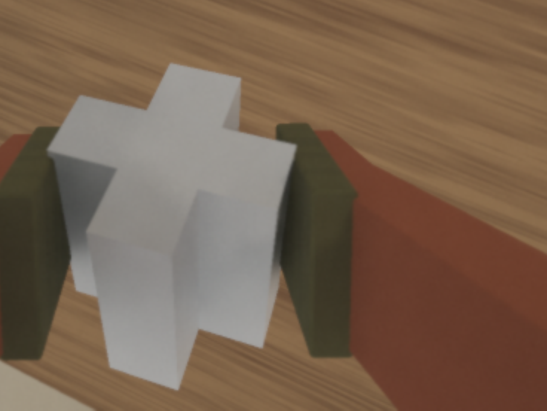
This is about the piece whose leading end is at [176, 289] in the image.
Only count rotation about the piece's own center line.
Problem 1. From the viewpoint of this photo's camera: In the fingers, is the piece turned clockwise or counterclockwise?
Clockwise

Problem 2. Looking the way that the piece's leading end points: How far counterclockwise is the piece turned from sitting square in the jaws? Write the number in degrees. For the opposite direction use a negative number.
-19

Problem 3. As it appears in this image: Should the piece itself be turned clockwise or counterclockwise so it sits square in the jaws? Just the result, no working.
Counterclockwise
